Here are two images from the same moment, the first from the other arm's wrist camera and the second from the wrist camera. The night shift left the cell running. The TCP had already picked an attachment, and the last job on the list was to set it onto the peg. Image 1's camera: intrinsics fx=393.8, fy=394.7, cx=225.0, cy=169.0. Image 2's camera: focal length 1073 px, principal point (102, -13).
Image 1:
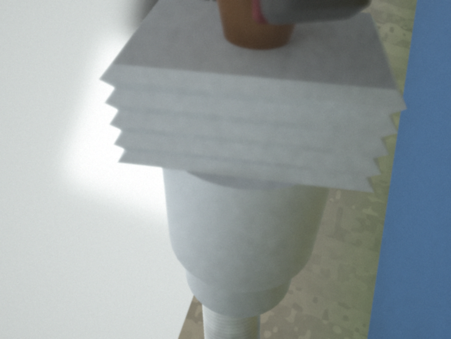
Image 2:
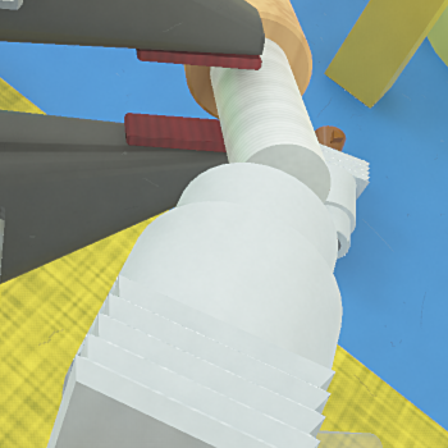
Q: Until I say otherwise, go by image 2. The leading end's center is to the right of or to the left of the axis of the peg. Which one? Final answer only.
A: Left
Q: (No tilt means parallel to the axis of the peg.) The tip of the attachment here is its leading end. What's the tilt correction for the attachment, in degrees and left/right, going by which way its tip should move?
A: 20° left
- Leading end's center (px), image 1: (238, 268)
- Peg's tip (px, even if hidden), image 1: (230, 289)
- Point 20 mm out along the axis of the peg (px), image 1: (227, 180)
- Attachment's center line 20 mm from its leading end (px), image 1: (246, 171)
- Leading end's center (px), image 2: (255, 232)
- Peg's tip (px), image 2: (283, 185)
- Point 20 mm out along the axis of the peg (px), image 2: (320, 312)
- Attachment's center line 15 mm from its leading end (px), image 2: (218, 332)
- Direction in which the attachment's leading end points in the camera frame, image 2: [0.34, -0.37, 0.86]
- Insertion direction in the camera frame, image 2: [-0.01, -0.38, 0.93]
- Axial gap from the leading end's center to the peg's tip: 6.9 mm
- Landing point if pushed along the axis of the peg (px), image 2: (246, 193)
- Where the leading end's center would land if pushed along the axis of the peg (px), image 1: (239, 304)
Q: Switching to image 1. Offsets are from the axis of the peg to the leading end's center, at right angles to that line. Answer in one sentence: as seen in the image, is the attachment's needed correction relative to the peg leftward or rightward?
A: Its needed correction is leftward.
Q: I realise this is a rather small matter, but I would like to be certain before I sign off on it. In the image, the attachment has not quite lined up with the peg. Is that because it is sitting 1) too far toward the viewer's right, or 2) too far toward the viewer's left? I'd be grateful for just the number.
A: 1
